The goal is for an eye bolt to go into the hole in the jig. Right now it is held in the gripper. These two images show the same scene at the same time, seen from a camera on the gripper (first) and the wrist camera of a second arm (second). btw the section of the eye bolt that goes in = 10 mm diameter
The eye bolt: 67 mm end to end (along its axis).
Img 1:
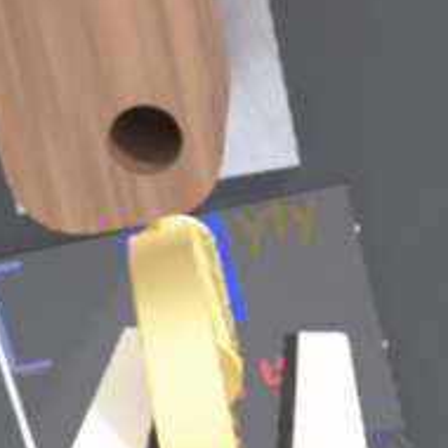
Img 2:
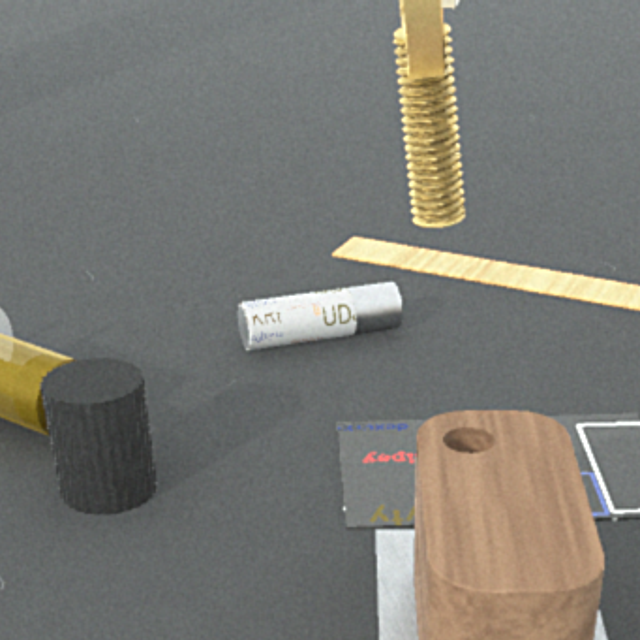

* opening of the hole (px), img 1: (145, 140)
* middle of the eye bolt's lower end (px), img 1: (175, 251)
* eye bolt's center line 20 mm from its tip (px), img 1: (187, 326)
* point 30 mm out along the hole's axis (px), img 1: (126, 220)
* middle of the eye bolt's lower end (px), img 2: (439, 219)
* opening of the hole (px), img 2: (469, 440)
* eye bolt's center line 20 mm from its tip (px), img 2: (428, 105)
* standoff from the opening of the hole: 47 mm
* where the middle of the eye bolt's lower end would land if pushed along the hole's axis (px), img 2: (432, 444)
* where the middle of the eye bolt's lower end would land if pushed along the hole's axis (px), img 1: (195, 120)
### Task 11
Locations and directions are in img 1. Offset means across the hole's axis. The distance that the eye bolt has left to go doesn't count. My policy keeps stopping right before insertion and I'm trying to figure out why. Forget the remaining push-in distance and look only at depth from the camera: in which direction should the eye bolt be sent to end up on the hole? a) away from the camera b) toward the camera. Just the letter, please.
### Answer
a
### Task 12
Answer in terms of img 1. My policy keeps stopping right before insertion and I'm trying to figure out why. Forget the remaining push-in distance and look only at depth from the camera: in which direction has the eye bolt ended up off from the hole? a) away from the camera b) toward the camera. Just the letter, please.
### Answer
b
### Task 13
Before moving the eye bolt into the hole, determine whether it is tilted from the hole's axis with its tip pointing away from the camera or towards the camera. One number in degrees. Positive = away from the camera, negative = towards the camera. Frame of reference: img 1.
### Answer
2
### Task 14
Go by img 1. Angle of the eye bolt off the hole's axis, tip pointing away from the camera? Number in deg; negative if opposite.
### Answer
2
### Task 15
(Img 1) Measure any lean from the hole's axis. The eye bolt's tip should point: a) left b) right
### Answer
b
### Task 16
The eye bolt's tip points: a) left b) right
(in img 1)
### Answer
a
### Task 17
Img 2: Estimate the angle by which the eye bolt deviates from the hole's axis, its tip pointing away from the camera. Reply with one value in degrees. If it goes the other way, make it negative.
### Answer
-1
